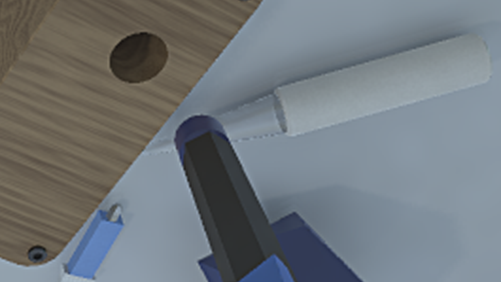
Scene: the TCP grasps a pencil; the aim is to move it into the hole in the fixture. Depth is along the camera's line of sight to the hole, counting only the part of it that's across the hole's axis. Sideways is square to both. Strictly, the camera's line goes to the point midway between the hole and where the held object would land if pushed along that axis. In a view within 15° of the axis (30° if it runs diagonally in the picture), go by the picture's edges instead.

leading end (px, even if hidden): (199, 137)
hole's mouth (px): (138, 58)
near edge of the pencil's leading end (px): (191, 119)
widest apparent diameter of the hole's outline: 60 px
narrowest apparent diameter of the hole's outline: 48 px
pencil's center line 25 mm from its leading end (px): (221, 190)
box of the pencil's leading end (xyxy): [179, 118, 219, 155]
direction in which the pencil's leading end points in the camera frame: [0.05, -0.39, 0.92]
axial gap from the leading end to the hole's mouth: 27.8 mm
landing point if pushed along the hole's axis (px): (163, 57)

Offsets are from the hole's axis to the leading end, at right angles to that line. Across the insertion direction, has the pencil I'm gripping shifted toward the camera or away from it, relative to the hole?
It has shifted away from the camera.

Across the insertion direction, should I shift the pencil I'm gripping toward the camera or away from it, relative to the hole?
I should shift it toward the camera.

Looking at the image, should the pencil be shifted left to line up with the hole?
Yes

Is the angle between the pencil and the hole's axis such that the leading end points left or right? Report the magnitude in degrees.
1 deg right

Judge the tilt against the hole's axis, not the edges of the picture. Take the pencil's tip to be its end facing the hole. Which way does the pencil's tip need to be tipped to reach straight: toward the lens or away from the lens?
Toward the lens, by 18°.

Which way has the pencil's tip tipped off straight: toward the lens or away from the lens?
Away from the lens, by 18°.
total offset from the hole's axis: 5.1 mm
